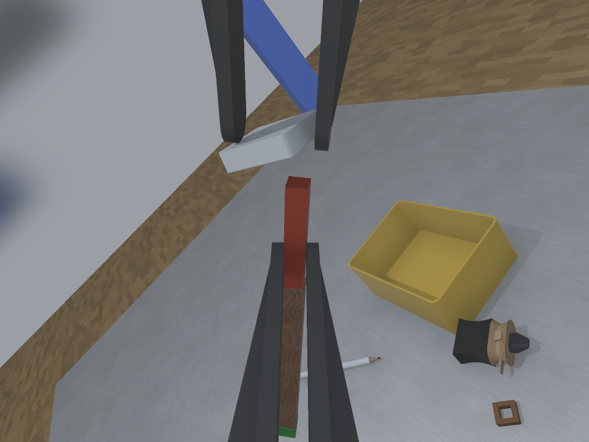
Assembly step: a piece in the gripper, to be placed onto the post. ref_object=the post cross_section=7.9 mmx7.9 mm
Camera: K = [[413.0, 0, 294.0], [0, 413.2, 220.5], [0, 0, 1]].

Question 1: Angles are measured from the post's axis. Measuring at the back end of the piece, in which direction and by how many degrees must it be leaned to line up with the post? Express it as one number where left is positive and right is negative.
-23°

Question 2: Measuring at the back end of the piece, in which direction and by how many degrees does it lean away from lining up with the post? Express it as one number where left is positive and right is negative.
+23°

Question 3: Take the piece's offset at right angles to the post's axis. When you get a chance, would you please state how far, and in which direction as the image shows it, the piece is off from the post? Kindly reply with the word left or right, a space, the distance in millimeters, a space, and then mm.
left 7.4 mm

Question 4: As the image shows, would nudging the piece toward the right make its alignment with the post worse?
No

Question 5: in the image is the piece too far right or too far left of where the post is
too far left

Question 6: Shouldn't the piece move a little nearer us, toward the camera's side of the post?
Yes

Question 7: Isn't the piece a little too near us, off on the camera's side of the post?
No

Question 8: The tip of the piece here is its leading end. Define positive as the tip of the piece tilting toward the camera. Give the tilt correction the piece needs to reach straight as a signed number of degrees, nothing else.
-12

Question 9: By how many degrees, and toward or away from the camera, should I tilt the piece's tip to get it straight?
12 degrees, away from the camera.
